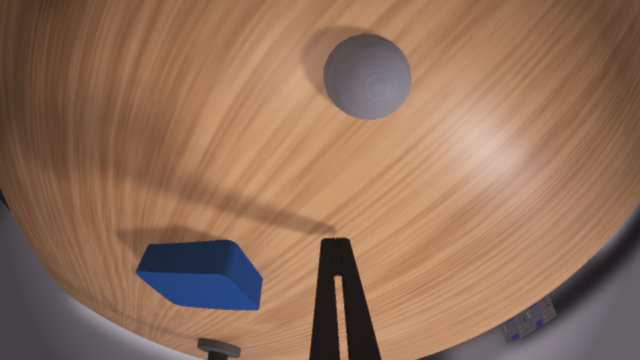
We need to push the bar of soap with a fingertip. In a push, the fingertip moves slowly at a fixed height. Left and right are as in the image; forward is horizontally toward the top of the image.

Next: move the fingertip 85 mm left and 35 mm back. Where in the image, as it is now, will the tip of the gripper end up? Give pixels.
(216, 267)

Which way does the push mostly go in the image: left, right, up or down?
left

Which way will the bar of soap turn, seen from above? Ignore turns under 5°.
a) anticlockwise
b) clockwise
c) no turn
c
